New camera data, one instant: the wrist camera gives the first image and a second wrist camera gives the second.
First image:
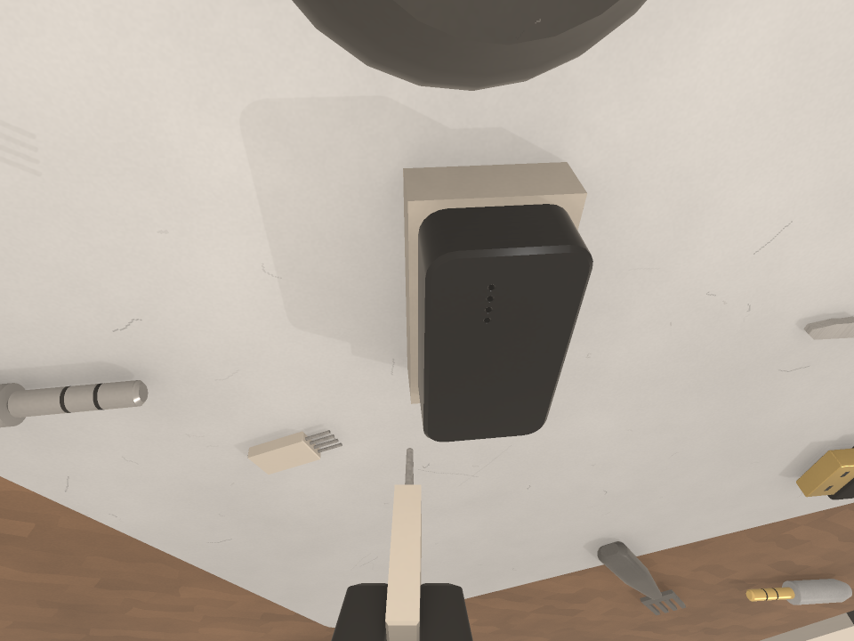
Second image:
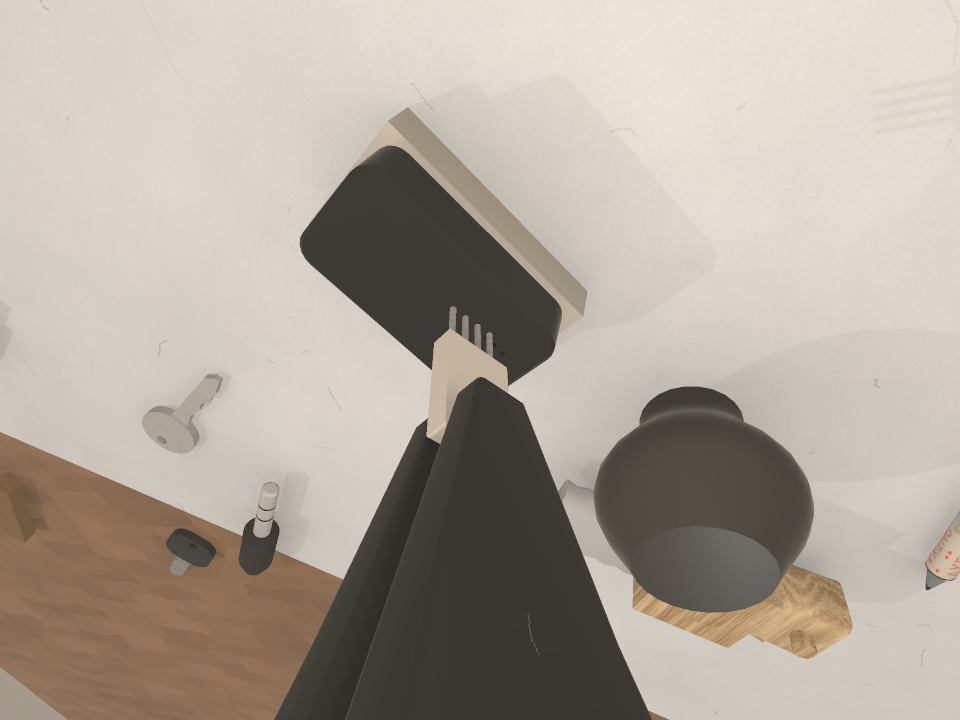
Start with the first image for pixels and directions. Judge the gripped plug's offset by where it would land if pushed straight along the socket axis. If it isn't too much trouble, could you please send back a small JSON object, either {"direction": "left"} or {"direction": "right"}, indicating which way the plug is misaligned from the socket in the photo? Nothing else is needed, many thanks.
{"direction": "left"}
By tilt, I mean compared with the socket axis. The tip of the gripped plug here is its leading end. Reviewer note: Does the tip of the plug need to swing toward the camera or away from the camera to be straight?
The tip needs to swing 14° toward the camera.
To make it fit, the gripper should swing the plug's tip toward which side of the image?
Left
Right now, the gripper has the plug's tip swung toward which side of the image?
Right
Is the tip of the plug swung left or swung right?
It's swung right.
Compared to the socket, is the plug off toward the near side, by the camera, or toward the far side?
Toward the far side, 9 mm.
